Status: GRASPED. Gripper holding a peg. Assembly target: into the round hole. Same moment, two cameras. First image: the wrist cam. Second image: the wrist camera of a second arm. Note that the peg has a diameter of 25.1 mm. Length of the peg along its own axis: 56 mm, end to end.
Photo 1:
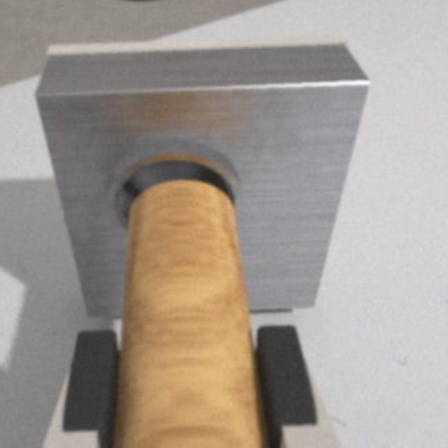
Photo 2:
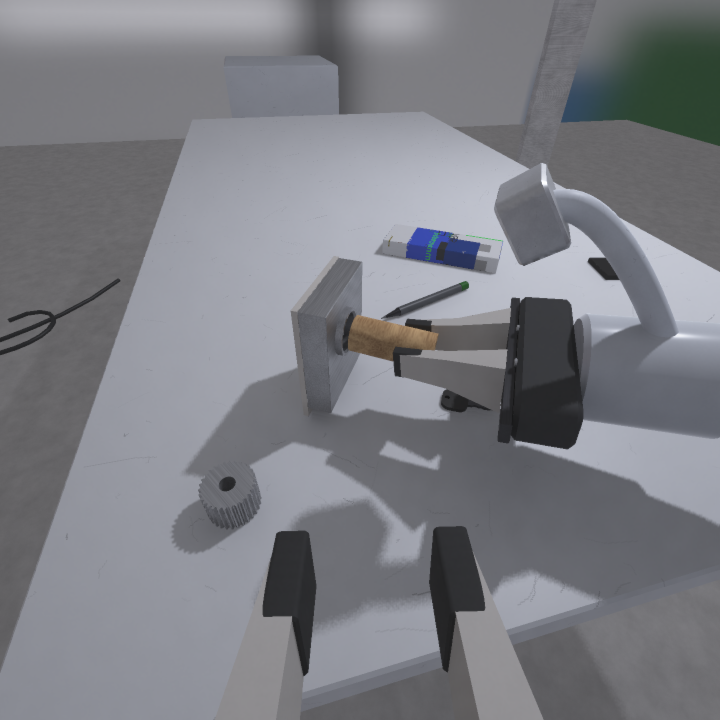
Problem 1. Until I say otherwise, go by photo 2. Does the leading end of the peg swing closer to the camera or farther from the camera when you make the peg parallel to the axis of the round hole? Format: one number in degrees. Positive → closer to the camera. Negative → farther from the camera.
-1.1
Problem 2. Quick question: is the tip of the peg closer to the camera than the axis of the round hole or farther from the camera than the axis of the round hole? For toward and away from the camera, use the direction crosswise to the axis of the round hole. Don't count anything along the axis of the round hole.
farther
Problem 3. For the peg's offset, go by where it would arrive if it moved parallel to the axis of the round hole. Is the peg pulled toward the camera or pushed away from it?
pushed
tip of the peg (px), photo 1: [181, 216]
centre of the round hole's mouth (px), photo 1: [174, 206]
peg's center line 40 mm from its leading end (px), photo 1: [188, 394]
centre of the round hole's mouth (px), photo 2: [349, 332]
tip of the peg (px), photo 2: [353, 332]
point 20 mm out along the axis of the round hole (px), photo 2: [378, 337]
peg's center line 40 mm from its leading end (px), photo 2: [410, 346]
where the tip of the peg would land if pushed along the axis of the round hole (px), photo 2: [350, 332]
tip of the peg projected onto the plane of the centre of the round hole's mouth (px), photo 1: [181, 209]
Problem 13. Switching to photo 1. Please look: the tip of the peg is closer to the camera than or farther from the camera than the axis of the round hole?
farther
